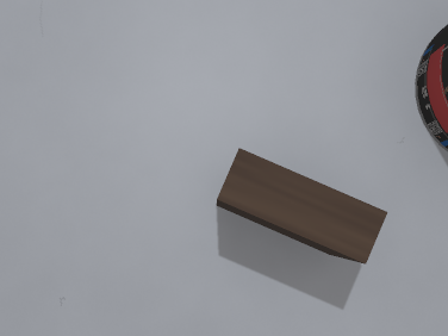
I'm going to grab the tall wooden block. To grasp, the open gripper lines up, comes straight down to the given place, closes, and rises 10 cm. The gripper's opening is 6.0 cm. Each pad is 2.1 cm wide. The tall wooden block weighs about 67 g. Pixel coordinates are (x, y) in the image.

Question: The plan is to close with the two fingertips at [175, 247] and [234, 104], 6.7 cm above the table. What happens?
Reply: It's held firmly, and lifts cleanly.
